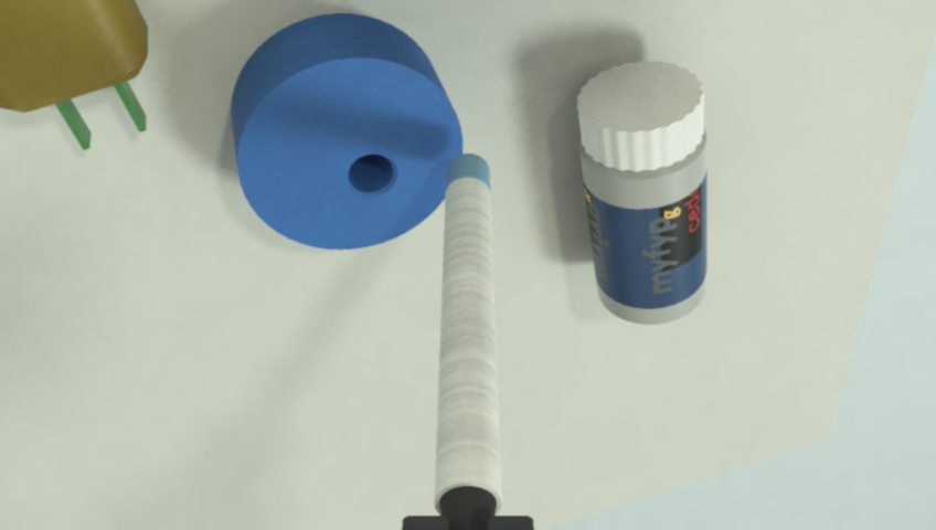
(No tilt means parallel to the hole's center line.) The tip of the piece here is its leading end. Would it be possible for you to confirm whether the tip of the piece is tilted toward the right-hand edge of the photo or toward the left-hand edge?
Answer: It is tilted toward the right-hand edge.

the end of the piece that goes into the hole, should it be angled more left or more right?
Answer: left

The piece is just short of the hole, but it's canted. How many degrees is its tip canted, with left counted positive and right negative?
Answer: -13.9°

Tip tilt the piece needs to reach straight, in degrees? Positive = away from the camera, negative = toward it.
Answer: -6.5°

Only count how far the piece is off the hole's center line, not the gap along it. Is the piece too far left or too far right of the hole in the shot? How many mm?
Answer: Right, 21.6 mm

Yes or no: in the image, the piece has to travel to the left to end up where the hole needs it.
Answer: Yes
